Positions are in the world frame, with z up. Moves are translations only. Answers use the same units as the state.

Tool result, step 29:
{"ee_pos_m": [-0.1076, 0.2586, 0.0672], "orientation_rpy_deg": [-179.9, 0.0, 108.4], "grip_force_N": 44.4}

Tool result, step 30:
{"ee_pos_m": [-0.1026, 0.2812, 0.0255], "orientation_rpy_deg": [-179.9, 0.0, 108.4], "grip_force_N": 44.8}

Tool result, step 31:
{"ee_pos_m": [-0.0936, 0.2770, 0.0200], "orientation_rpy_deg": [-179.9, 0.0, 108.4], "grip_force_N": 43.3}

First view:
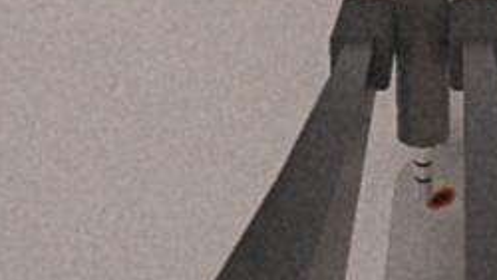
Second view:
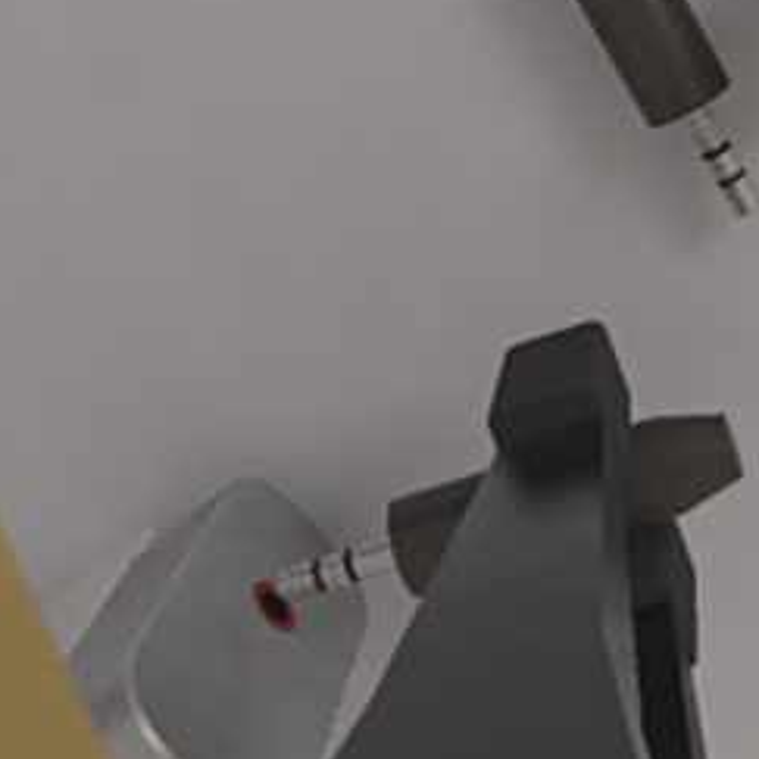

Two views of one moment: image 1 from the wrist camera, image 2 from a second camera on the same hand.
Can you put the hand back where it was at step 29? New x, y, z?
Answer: [-0.1076, 0.2586, 0.0672]

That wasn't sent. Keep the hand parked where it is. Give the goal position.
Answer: [-0.0936, 0.2770, 0.0200]
